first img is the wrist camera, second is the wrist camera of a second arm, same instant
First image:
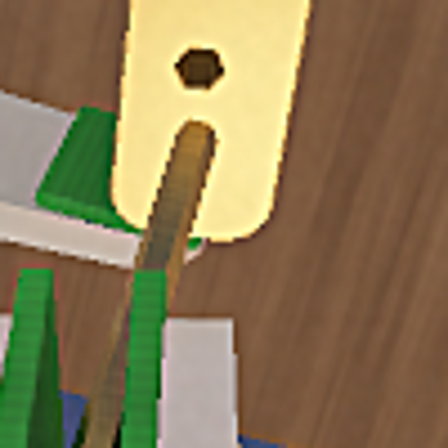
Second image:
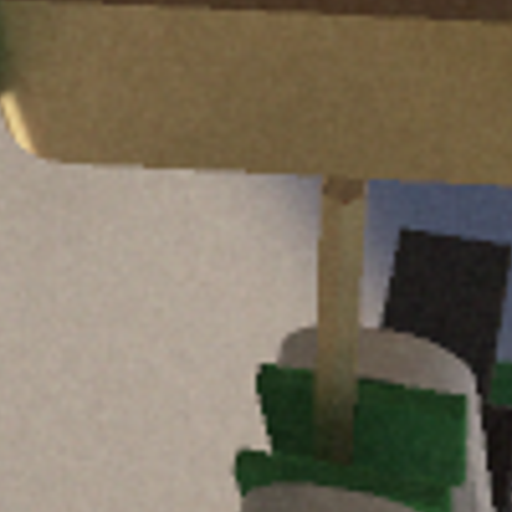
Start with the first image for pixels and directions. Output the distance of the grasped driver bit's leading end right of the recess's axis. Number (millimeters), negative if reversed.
0.0
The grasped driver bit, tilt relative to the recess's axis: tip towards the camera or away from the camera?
Towards
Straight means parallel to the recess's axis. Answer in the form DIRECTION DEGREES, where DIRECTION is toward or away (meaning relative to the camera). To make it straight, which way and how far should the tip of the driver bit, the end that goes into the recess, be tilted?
away 3
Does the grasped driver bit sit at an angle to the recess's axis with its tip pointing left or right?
Right
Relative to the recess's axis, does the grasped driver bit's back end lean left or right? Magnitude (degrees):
Left, 9°
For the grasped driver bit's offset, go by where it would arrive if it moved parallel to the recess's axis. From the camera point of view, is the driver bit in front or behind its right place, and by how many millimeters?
In front, 1.2 mm
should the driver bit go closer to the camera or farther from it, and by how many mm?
farther from the camera, 1.2 mm
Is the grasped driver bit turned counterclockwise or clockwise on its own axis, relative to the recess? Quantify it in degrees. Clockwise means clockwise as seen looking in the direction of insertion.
Clockwise, 1°
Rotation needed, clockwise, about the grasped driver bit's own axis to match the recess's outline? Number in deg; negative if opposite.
-1
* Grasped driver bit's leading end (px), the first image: (198, 135)
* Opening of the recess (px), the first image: (199, 69)
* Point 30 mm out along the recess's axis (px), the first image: (192, 298)
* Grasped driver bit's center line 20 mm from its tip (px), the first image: (143, 307)
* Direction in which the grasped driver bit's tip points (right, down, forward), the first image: [0.17, -0.70, 0.70]
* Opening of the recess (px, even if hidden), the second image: (311, 79)
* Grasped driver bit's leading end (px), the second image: (343, 182)
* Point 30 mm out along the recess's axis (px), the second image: (340, 305)
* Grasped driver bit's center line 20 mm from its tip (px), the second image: (337, 356)
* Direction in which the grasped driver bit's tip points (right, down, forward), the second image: [0.07, -0.71, -0.70]
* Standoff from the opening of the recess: 11.8 mm
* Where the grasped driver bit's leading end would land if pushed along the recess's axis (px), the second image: (332, 81)
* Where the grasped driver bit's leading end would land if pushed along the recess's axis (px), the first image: (200, 56)
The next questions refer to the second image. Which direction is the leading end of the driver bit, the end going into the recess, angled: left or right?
right
